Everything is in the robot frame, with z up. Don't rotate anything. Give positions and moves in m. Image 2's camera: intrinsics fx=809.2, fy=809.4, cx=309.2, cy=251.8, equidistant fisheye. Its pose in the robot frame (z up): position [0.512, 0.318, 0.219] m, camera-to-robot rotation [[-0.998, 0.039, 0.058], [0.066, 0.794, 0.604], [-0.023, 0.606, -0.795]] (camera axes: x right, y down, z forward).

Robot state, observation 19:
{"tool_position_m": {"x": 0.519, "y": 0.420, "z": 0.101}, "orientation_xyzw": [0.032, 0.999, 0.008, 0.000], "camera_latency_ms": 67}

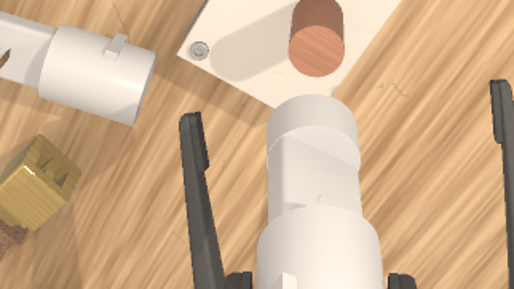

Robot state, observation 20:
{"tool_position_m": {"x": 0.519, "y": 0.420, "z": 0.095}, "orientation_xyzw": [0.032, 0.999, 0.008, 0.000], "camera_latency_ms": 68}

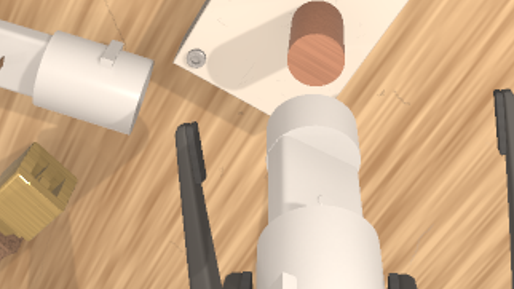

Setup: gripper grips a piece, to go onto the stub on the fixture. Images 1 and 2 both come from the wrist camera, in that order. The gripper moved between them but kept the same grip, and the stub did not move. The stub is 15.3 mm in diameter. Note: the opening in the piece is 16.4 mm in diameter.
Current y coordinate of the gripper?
0.420

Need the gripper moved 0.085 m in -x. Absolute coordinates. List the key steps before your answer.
Now at {"x": 0.519, "y": 0.420, "z": 0.095}
Move by {"x": -0.085, "y": 0.000, "z": 0.000}
x: 0.519 - 0.085 = 0.434
y: 0.420 + 0.000 = 0.420
z: 0.095 + 0.000 = 0.095
Answer: {"x": 0.434, "y": 0.420, "z": 0.095}

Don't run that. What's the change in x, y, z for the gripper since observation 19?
{"x": 0.000, "y": 0.000, "z": -0.006}
